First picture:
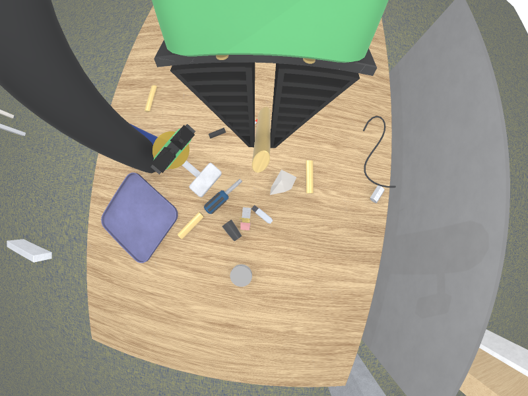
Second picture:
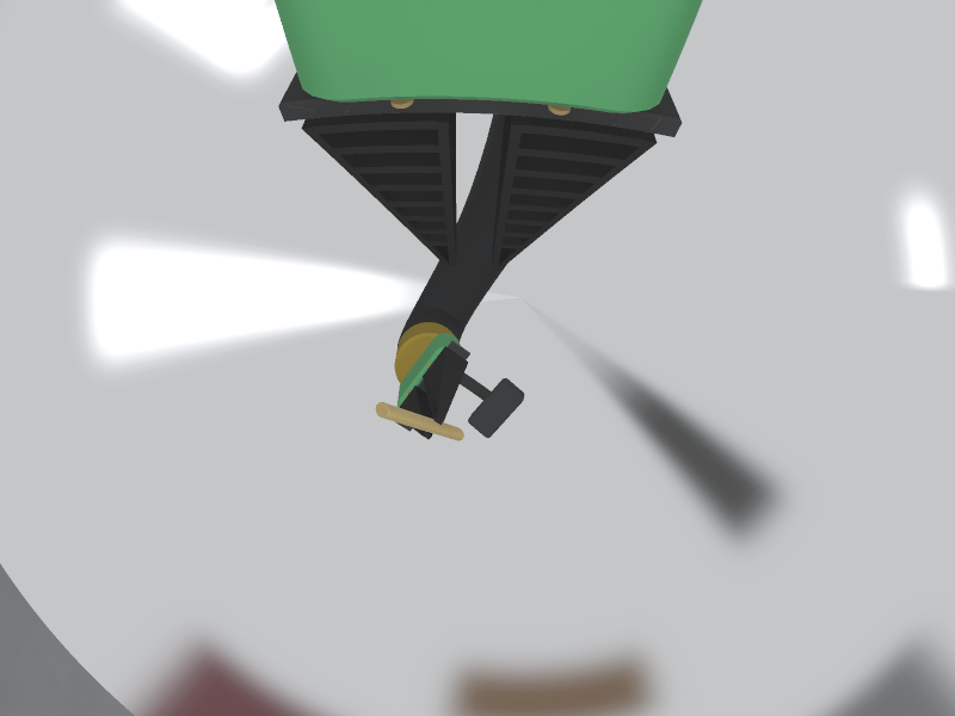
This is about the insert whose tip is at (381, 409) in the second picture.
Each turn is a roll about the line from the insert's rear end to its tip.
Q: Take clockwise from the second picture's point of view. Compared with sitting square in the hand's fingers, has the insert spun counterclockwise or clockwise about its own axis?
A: Counterclockwise
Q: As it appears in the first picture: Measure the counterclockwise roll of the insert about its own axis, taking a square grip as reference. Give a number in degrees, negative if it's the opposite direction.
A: -19
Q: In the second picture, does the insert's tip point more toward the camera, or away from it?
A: Toward
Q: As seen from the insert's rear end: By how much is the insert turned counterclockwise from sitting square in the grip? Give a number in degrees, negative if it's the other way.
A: -19
